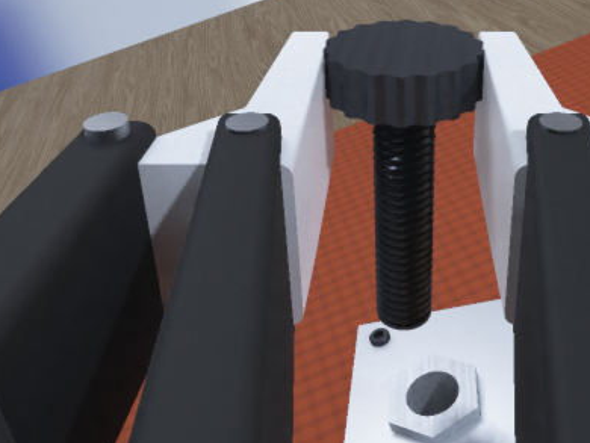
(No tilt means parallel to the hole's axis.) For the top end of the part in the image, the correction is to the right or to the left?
left
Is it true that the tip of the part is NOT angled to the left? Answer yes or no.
no
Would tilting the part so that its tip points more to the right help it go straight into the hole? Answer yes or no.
yes
